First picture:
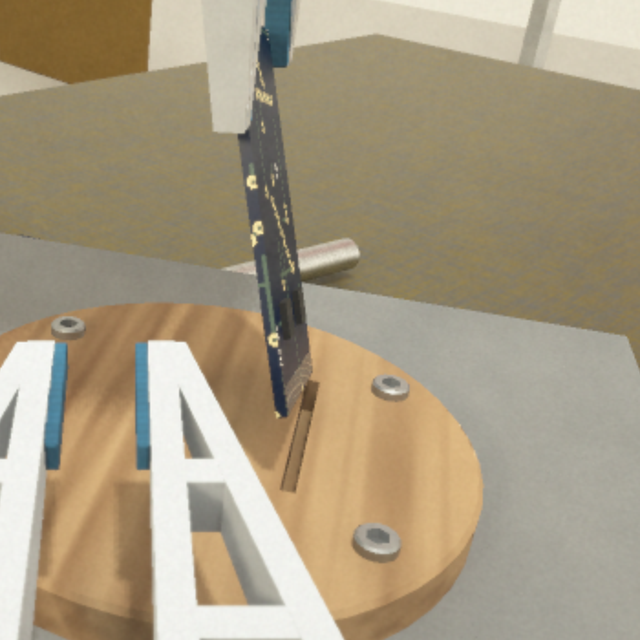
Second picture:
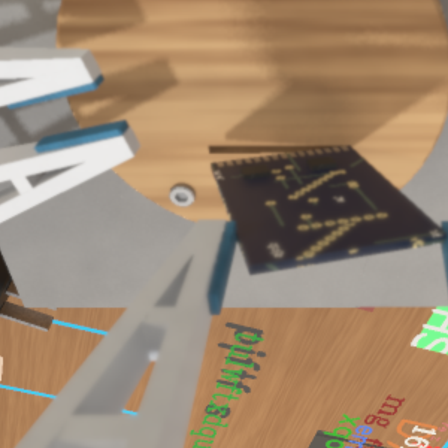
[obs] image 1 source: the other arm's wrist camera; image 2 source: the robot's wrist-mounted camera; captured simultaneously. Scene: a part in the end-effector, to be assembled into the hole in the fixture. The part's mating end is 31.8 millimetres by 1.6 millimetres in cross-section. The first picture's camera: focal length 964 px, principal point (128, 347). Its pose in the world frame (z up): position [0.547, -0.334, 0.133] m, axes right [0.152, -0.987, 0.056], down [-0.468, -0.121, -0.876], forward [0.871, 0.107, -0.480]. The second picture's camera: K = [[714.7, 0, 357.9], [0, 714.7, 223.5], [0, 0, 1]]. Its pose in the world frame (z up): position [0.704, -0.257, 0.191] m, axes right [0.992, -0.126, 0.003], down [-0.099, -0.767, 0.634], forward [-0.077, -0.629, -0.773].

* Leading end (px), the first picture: (296, 393)
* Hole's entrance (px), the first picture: (301, 431)
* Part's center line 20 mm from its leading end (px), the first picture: (279, 263)
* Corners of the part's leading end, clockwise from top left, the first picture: (303, 373), (313, 372), (287, 418), (276, 419)
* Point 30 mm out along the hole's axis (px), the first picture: (332, 251)
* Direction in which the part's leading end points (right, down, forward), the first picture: [0.15, 0.98, 0.13]
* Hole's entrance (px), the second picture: (278, 149)
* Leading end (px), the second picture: (281, 156)
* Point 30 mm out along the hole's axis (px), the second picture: (265, 232)
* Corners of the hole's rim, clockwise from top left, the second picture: (207, 145), (348, 145), (348, 153), (209, 153)
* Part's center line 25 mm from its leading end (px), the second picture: (306, 191)
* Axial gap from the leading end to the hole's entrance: 5.7 mm
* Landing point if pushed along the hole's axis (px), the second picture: (283, 143)
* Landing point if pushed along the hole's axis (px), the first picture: (291, 424)

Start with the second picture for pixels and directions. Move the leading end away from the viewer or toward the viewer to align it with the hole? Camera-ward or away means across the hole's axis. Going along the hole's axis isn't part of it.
Away

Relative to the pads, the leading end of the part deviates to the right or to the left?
Left

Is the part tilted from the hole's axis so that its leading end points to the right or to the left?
Left

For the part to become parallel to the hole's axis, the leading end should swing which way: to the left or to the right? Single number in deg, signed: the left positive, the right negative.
-13

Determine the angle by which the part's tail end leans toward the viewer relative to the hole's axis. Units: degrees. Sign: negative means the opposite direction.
21

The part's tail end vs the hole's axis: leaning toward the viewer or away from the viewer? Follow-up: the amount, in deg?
21 degrees toward

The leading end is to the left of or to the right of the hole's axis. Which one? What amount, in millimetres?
1.0 mm right
